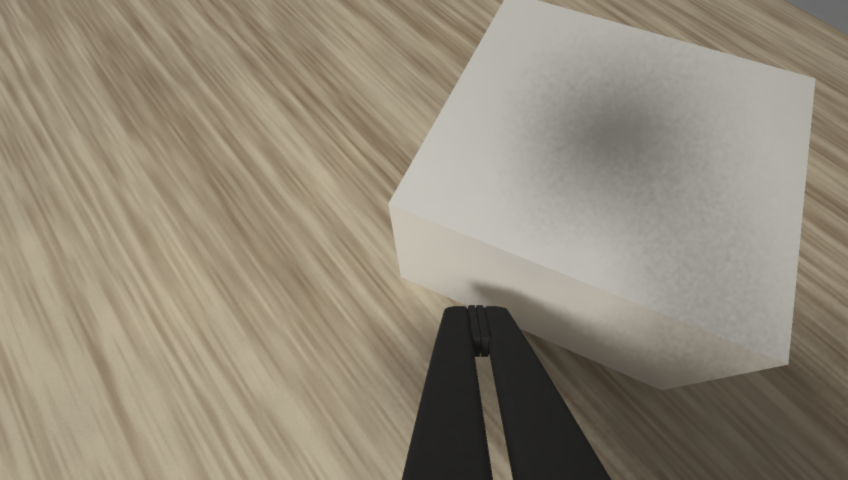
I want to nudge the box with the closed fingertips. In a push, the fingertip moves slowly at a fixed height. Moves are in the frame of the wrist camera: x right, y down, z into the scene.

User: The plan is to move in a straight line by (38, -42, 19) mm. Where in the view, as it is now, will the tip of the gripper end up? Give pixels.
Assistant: (580, 181)

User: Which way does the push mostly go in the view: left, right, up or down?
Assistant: up

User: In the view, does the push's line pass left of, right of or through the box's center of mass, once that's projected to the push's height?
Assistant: Through it

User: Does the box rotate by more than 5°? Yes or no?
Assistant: No

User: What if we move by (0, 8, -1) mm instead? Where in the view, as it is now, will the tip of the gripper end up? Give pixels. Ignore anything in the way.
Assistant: (475, 342)

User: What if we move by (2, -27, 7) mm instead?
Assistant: (478, 224)

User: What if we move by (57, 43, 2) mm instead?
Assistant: (663, 454)

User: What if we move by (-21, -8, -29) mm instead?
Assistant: (399, 300)

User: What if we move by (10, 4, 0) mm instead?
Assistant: (508, 325)

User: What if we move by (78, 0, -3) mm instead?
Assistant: (744, 314)

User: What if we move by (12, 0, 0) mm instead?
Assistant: (514, 313)
